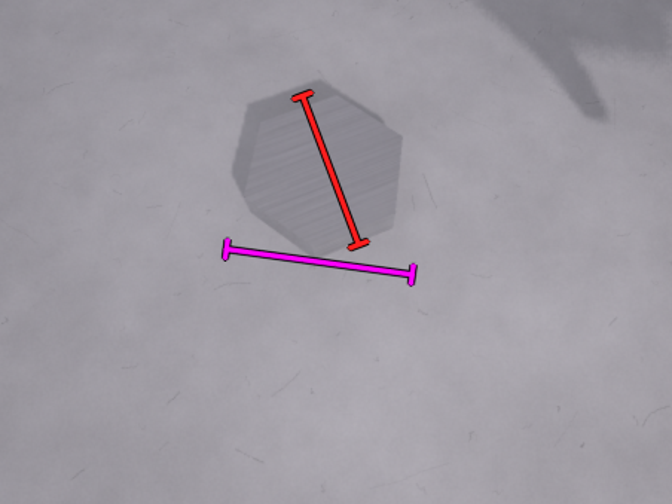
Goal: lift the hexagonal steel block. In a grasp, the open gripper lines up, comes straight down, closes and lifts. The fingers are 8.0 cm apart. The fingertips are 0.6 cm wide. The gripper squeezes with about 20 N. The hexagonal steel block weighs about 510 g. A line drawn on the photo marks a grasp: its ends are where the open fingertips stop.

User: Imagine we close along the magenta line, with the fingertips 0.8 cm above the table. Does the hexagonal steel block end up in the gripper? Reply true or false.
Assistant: false
